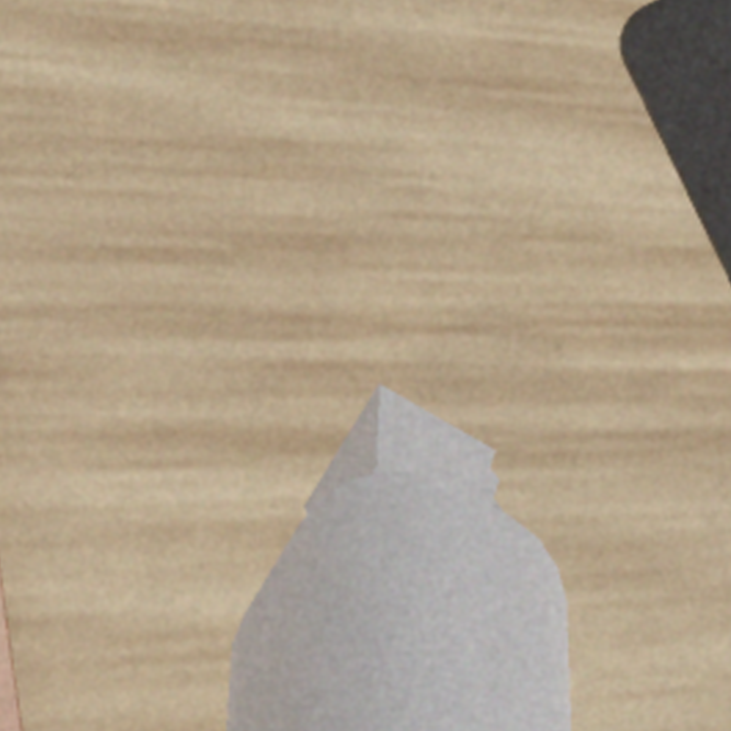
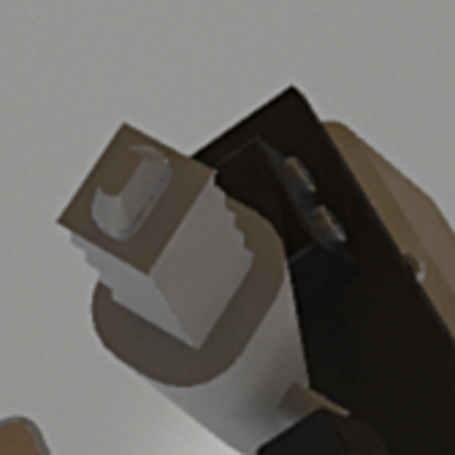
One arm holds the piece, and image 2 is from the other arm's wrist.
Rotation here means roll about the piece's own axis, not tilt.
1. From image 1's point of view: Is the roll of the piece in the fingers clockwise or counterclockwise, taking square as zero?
Clockwise
